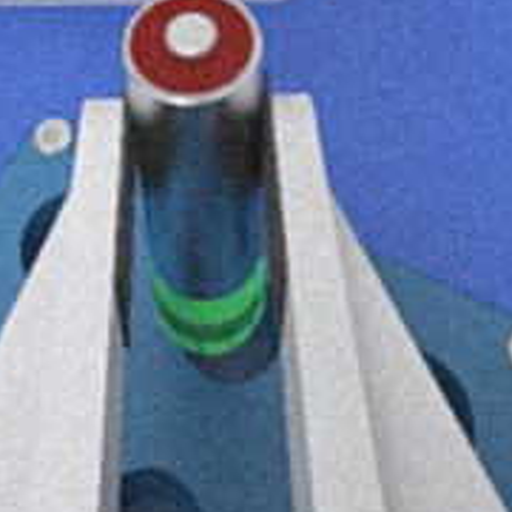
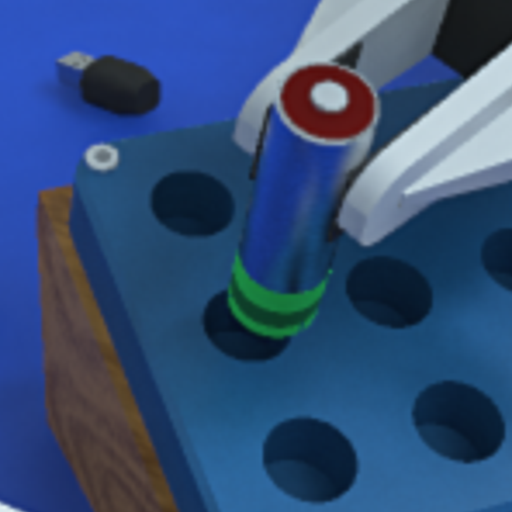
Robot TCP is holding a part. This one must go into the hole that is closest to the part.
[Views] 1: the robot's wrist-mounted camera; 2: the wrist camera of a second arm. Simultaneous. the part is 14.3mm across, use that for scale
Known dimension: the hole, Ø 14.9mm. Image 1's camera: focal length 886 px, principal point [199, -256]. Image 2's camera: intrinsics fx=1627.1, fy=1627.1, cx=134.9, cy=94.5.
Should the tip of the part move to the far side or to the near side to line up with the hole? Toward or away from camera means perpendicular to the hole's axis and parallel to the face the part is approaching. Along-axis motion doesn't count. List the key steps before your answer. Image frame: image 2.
Image 2: leading end at [272, 298], hole at [247, 323]
Image 1: leading end at [209, 294], hole at [230, 321]
Let g be the gap along the axis, d the offset away from image 2's camera, and s the offset to the right in image 2
s ≈ 2.7 mm
In image 2 it looks 4.9 mm out along the axis: 0.6 g + 0.8 d - 0.01 s = 4.9
In image 1 it looks 2.8 mm out along the axis: 0.35 g - 0.78 d - 0.51 s = 2.8
Solving: g = 9.6 mm, d = -1.0 mm
=> Far side
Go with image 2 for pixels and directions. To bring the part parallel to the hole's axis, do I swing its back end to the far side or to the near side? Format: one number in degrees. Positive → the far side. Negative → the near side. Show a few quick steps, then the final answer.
If it were straight, the part would be seen about 38° from end-on
It's seen about 33° from end-on
Its back end leans 38 - 33 = 5° to the near side, so its leading end points to the far side
=> 5
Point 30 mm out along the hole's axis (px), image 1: [233, 215]
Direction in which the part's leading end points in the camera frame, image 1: [0.04, 0.85, 0.53]
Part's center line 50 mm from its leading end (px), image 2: [328, 100]
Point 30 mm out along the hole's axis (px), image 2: [281, 207]
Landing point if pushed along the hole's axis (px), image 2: [262, 333]
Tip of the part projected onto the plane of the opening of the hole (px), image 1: [209, 325]
